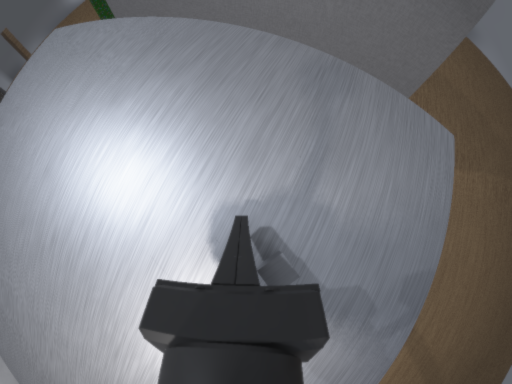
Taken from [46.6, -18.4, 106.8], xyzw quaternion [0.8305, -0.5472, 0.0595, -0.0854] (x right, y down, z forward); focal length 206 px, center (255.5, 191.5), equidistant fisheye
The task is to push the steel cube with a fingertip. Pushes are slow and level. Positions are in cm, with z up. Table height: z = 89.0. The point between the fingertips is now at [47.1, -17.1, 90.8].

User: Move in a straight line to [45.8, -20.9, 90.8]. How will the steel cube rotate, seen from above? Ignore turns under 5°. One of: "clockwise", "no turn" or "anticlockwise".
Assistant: clockwise

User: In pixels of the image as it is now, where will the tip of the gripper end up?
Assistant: [280, 257]

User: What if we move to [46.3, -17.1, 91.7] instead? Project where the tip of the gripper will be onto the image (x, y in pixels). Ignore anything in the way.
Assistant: [237, 232]
